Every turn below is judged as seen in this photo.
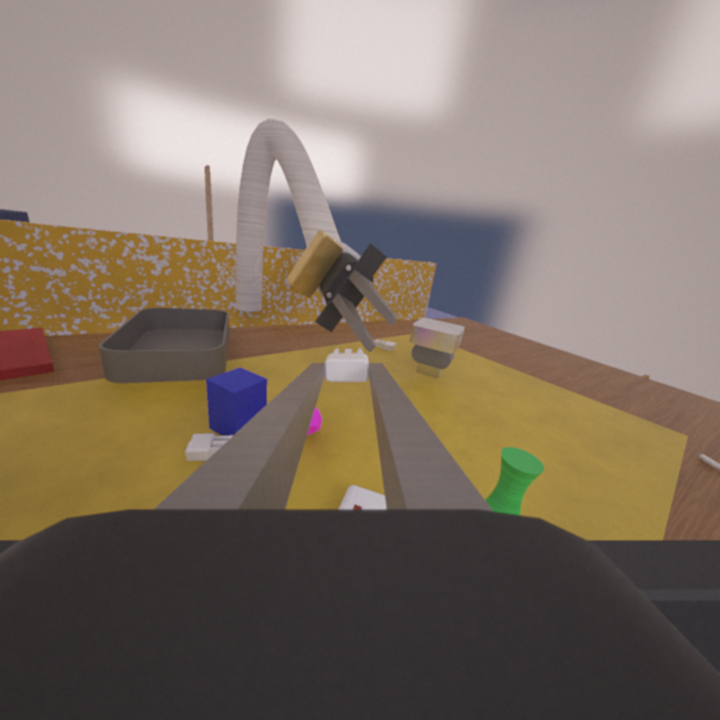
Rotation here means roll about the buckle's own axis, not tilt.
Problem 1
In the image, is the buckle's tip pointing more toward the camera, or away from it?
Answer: away

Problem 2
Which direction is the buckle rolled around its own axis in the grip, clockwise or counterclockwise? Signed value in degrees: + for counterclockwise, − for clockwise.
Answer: 0
